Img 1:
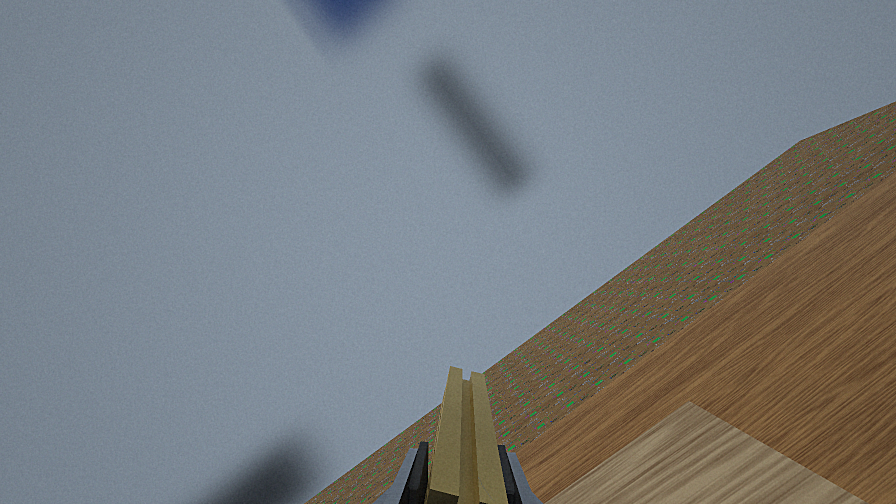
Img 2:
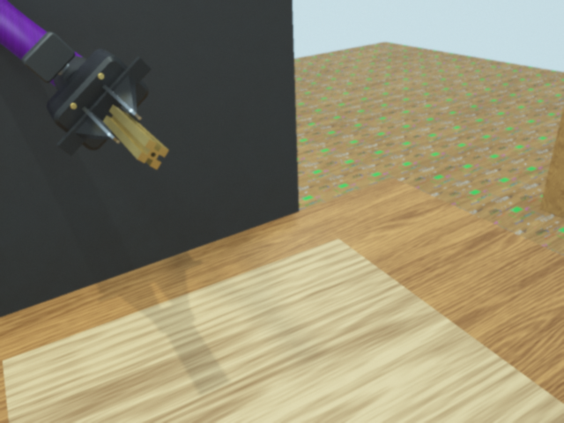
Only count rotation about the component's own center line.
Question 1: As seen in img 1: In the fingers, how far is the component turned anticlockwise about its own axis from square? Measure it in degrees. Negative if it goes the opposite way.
-12
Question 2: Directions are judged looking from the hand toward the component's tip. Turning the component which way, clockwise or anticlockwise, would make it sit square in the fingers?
Anticlockwise
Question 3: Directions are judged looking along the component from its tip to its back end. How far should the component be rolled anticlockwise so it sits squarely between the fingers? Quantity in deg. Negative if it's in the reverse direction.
-12
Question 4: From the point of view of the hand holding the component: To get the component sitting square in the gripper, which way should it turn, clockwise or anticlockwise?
Anticlockwise
